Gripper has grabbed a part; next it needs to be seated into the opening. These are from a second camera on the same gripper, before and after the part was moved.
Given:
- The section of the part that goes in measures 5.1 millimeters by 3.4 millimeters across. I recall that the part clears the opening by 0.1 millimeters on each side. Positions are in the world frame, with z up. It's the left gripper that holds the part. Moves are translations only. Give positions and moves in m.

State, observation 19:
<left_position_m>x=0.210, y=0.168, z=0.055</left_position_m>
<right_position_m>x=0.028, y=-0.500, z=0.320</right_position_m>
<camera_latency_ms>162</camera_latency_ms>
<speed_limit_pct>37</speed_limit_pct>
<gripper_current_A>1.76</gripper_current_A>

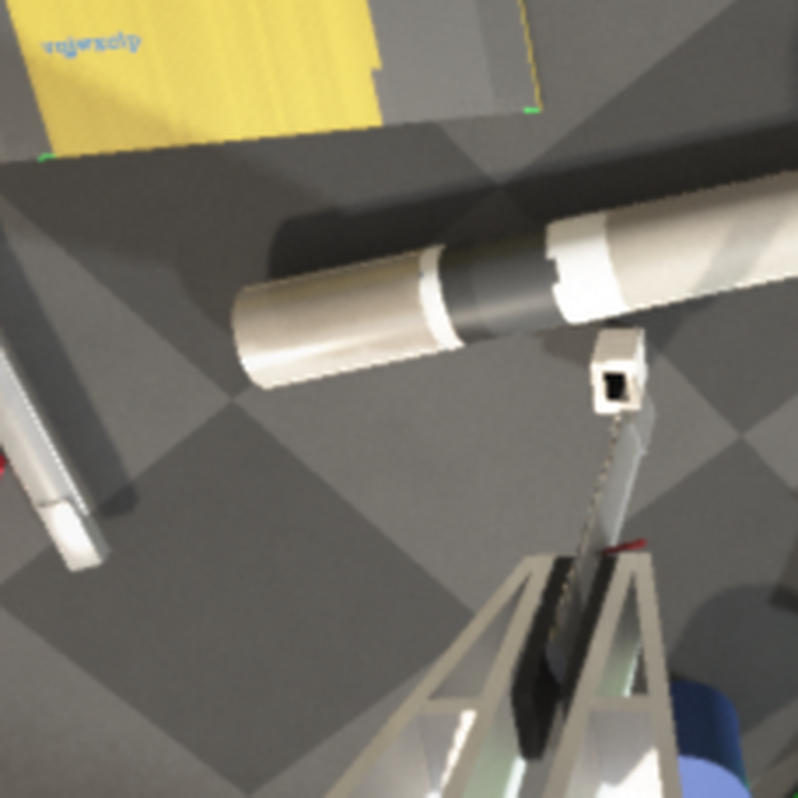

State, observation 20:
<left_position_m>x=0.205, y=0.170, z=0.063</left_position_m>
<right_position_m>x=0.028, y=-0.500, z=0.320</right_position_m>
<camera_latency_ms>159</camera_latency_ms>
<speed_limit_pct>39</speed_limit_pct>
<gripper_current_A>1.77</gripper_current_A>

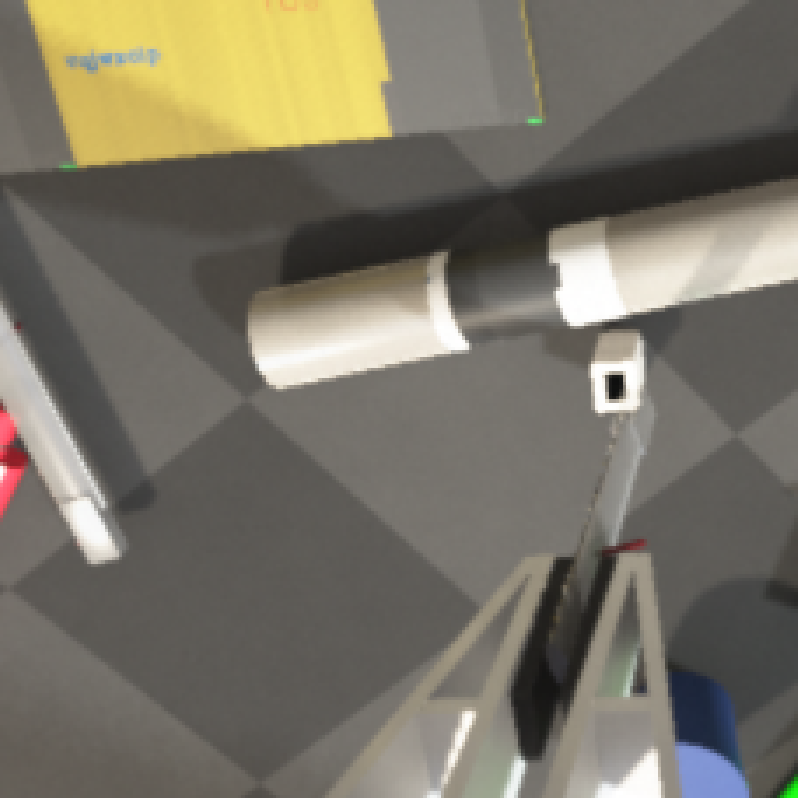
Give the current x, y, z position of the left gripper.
x=0.205, y=0.170, z=0.063
